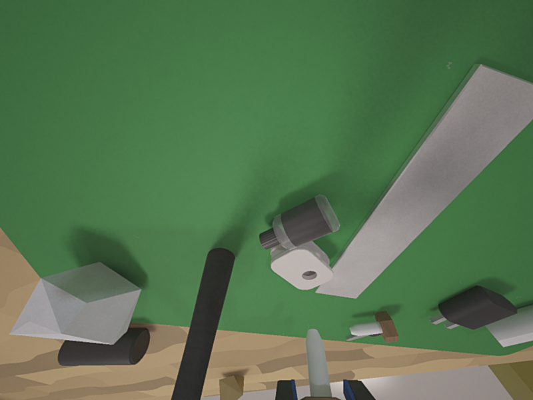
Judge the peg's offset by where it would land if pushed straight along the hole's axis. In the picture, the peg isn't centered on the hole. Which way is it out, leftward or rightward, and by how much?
Leftward, 4.6 mm
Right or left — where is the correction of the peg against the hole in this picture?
Right
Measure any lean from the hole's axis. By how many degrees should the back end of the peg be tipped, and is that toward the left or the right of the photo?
2.7°, toward the right.
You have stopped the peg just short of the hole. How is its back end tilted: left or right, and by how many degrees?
Left, 2.7°
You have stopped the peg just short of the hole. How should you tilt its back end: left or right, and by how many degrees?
Right, 2.7°
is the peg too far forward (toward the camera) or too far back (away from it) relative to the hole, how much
too far back, 2.5 mm
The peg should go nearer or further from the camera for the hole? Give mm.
Nearer, 2.5 mm.
